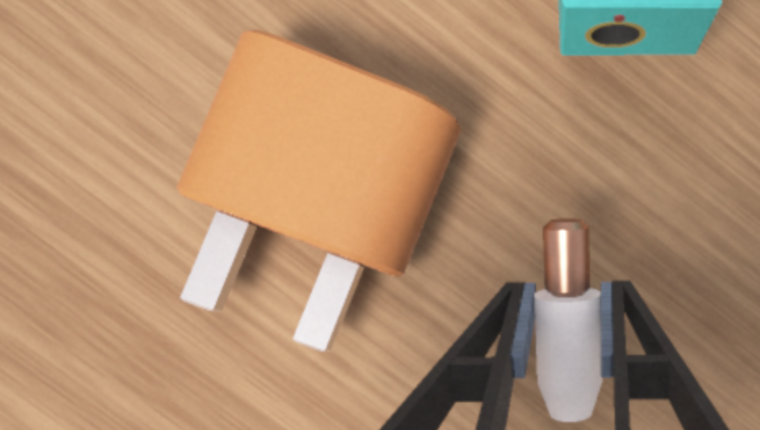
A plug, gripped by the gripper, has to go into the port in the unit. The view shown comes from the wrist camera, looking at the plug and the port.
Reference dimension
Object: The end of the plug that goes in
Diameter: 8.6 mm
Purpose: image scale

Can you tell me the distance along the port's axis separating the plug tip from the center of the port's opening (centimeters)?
3.46

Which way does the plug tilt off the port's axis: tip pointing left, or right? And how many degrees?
1° right

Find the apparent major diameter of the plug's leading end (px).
33

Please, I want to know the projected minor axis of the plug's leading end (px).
4

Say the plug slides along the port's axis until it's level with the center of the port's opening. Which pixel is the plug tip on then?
(558, 35)

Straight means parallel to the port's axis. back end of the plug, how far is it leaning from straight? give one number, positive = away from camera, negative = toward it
+17°

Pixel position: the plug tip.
(565, 220)

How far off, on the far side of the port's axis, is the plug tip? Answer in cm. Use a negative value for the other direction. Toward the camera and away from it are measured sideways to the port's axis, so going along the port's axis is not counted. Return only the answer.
-0.06

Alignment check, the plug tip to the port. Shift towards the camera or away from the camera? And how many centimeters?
0.06 cm away

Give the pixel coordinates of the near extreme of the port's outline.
(616, 24)

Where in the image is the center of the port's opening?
(615, 35)

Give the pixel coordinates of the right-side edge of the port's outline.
(640, 34)
